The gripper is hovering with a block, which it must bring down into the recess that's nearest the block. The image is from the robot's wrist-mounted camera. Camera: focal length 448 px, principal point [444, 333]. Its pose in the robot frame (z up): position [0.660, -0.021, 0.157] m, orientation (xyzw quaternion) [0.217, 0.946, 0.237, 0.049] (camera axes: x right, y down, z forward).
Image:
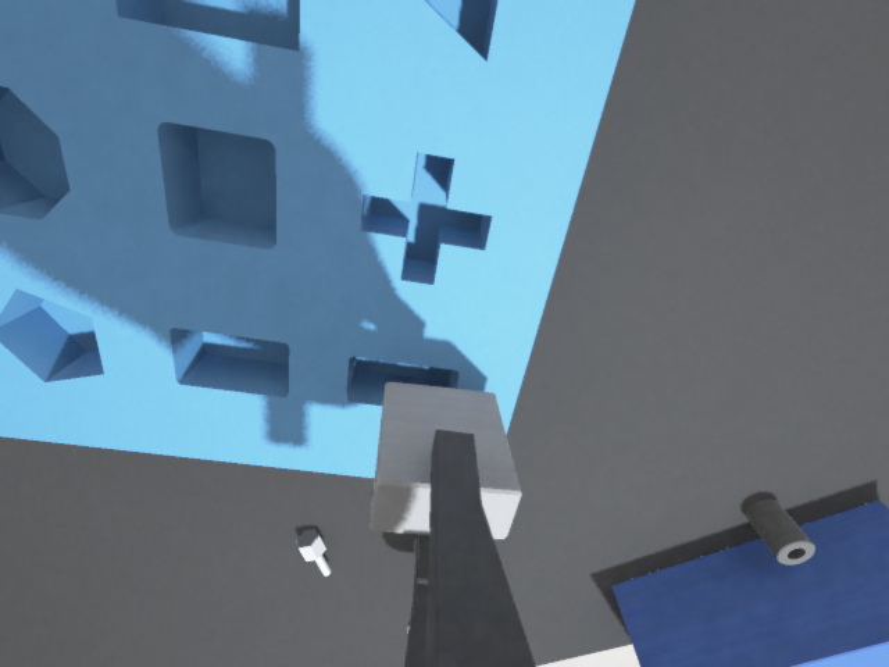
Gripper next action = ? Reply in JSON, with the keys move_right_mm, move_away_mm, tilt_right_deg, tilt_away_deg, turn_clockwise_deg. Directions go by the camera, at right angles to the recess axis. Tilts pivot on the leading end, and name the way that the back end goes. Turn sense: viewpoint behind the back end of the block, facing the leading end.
{"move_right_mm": -12.6, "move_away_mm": -3.0, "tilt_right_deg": -3, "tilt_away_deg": 0, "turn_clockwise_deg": 0}
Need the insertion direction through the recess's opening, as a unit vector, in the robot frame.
[0.00, 0.00, -1.00]
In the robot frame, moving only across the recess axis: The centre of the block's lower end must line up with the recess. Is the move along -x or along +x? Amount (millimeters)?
9.4 mm +x
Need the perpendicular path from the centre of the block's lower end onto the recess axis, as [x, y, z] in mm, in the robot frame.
[9.4, -8.9, 0.0]
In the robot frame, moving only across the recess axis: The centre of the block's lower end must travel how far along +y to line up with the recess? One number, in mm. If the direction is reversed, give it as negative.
-8.9
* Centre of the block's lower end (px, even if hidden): [437, 407]
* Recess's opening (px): [401, 386]
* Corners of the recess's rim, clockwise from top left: [349, 355], [460, 370], [450, 414], [345, 401]
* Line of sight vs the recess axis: 35.0 degrees
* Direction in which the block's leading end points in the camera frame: [-0.06, -0.47, 0.88]
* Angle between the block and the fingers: 3.5 degrees
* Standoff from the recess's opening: 6.9 mm
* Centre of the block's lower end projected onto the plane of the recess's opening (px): [437, 395]
